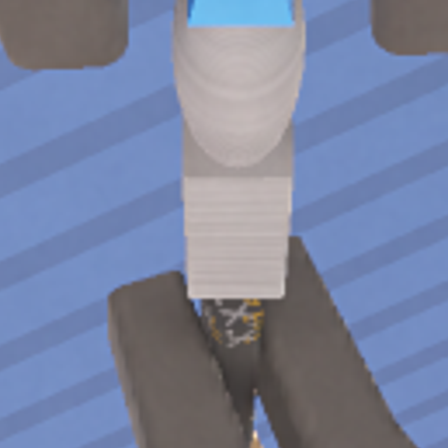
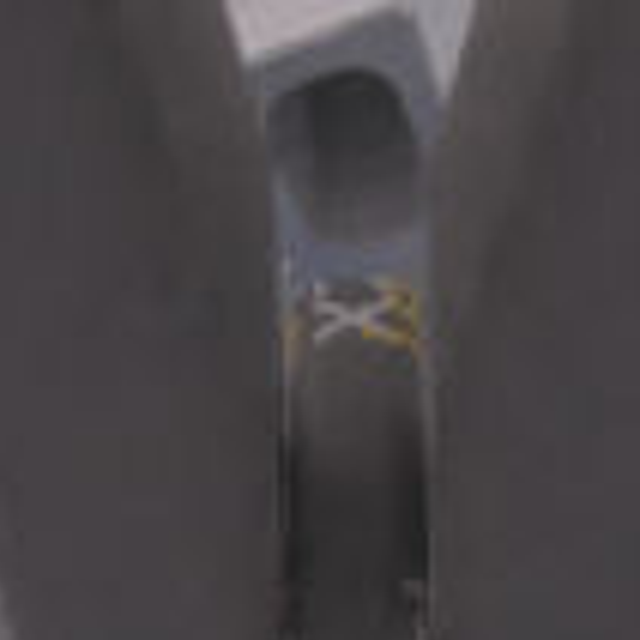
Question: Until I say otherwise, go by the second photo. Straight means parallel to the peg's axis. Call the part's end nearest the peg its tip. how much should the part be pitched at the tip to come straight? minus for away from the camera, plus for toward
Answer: +5°
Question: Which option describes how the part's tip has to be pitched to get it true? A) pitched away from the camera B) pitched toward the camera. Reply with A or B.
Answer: B
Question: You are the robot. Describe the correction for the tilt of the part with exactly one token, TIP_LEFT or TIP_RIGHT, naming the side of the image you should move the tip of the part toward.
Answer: TIP_LEFT
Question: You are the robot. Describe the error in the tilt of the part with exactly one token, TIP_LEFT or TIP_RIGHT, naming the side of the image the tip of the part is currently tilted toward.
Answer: TIP_RIGHT
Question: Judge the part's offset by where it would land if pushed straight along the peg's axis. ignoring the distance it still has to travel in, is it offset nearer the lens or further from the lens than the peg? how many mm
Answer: nearer the lens, 1.3 mm
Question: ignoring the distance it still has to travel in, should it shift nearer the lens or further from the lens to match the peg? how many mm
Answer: further from the lens, 1.3 mm
